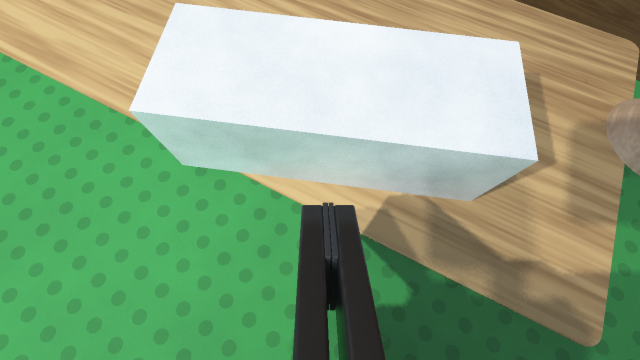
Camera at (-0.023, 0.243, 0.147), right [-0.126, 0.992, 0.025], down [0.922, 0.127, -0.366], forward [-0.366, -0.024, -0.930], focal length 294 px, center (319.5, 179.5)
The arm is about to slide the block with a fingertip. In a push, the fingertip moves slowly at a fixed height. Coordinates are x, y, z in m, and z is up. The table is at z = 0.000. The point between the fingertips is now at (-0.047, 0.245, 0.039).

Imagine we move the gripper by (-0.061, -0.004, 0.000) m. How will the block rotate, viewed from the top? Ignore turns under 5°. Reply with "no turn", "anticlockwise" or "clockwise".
no turn

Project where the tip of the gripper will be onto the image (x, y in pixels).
(333, 92)

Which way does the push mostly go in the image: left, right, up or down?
up

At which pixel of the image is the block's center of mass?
(334, 109)

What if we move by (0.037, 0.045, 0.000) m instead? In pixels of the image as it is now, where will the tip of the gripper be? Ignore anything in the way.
(452, 359)

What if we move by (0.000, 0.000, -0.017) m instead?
(325, 236)
